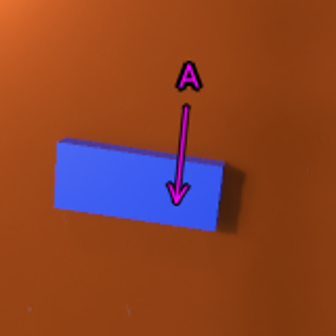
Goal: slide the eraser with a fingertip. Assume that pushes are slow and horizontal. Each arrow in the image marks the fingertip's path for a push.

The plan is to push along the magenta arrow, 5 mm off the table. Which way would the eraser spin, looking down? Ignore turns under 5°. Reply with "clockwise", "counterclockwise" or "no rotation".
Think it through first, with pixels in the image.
The push goes from (186, 106) to (176, 202).
In the image, it goes mostly down.
The center of mass is at (140, 184).
The push's line passes right of the center of mass.
Pushing down, right of the center of mass, turns it clockwise.
Answer: clockwise
